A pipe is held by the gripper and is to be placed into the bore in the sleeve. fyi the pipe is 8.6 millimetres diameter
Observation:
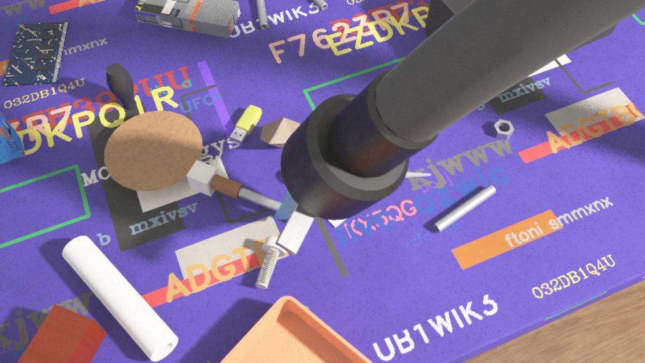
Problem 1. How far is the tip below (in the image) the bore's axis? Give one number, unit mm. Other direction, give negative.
0

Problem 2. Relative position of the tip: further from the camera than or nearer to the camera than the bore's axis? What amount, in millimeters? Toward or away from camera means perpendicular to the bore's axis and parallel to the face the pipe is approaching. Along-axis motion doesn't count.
Unclear from this view: somewhere between 9 mm nearer and 2 mm further. A closer look or another angle would help.

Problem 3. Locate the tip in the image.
[240, 192]

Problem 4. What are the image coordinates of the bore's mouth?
[240, 191]

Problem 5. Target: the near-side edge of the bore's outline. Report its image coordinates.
[238, 191]

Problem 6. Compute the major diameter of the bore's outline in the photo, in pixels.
11

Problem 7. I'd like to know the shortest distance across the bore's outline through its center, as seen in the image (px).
4

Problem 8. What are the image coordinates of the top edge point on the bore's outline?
[242, 186]

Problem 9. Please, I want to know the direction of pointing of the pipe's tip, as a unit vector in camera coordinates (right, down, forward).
[-0.91, -0.35, 0.21]

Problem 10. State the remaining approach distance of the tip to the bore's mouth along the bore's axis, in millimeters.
0 mm

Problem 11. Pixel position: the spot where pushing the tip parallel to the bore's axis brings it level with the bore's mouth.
[240, 191]

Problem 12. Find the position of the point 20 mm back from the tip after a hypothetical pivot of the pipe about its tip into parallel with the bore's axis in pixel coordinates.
[261, 200]

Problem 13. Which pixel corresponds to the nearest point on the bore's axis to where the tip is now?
[240, 192]
